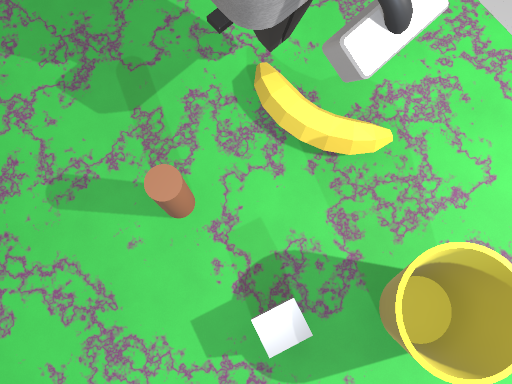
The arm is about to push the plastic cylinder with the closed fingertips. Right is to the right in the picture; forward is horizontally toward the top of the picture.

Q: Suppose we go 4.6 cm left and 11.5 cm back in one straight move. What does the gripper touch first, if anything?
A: The plastic cylinder
